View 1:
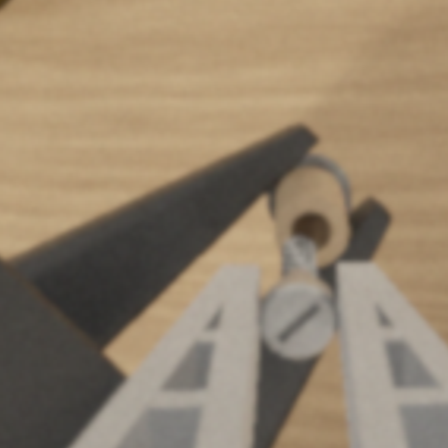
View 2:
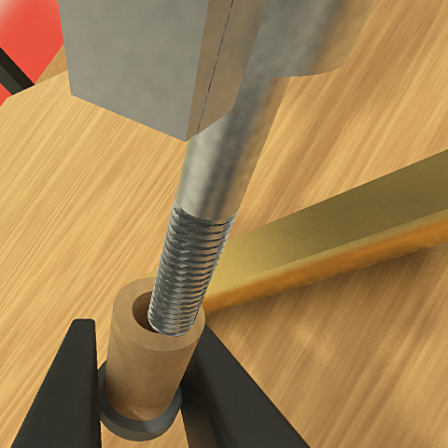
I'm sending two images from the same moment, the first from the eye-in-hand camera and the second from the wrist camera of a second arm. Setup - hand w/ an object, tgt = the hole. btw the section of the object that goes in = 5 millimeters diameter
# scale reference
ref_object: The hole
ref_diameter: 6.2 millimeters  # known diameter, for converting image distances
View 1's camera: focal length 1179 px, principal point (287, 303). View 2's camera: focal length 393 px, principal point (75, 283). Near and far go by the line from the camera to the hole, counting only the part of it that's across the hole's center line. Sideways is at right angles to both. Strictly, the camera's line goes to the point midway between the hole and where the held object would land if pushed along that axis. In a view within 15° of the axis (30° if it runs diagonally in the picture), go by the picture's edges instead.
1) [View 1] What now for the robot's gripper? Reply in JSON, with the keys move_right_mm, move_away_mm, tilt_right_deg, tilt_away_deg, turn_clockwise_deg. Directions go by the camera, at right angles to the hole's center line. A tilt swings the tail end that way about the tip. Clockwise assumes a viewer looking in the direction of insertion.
{"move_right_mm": 2.0, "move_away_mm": -2.3, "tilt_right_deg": 0, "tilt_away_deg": 0, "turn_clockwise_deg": 0}
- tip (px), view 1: (298, 252)
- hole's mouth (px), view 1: (311, 232)
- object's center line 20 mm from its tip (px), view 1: (298, 295)
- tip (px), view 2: (169, 318)
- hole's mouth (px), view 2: (158, 311)
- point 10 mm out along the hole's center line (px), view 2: (174, 250)
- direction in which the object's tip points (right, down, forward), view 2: [0.00, 0.65, 0.76]
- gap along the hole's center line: 2.7 mm
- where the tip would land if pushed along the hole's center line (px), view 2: (165, 332)
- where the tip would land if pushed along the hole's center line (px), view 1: (298, 247)
